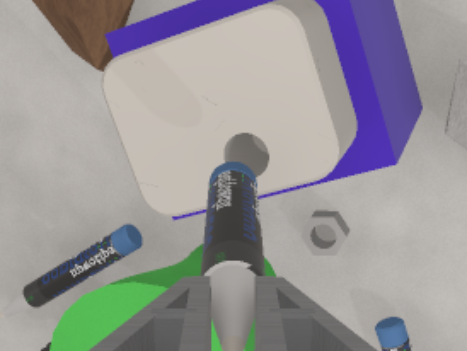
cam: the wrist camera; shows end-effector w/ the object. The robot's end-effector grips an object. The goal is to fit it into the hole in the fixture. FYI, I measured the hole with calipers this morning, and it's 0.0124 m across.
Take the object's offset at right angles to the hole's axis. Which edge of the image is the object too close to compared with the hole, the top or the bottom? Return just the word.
bottom

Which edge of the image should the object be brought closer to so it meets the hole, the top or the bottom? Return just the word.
top

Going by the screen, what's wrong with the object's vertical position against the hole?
It's low

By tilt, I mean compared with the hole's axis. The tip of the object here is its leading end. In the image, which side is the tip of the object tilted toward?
Left

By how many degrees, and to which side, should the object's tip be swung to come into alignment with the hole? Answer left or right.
18 degrees, right

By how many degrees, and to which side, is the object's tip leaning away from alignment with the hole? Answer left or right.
18 degrees, left
